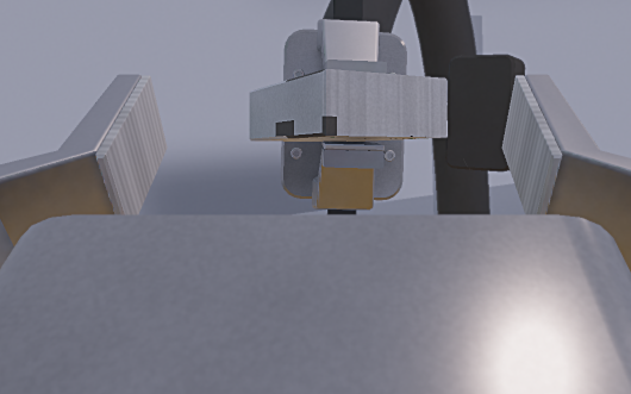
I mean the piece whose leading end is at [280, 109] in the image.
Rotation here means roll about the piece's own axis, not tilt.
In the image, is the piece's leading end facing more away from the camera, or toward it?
Toward
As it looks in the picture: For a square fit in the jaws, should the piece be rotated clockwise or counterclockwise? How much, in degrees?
Clockwise, 4°
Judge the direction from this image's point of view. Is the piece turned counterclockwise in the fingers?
Yes
